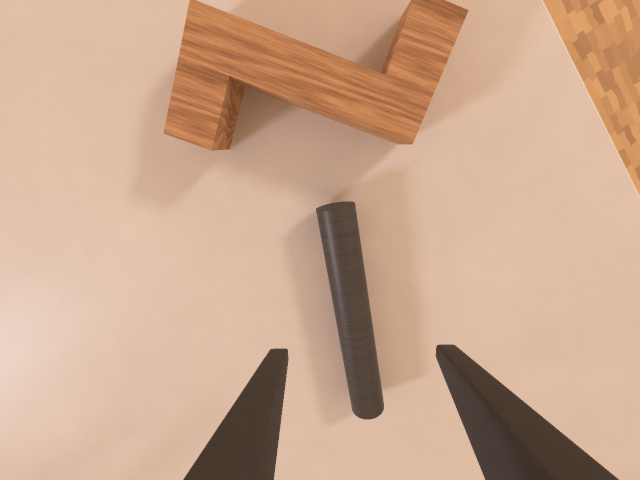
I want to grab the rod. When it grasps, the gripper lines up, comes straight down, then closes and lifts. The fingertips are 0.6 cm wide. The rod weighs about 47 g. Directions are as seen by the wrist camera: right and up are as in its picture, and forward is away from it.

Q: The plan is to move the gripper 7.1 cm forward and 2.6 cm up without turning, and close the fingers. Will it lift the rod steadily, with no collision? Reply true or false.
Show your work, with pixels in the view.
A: Open fingertips: (301, 262) and (389, 259)
Their height above the table: 1.9 cm
Way in: clear.
The fingers overlap it by 0.3 cm from their tips.
They meet a corner or a slope.
That's too steep for friction to hold.
Answer: false

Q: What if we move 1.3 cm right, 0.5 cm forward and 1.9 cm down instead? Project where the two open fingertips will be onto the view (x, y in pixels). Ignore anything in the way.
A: (327, 402) and (469, 400)

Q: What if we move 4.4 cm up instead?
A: (288, 224) and (435, 219)

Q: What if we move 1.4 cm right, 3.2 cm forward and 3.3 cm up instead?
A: (327, 253) and (441, 249)

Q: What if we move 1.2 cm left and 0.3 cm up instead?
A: (253, 345) and (400, 341)

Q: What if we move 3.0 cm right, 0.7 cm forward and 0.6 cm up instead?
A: (373, 330) and (513, 327)

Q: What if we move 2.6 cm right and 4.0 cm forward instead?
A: (353, 323) and (461, 320)
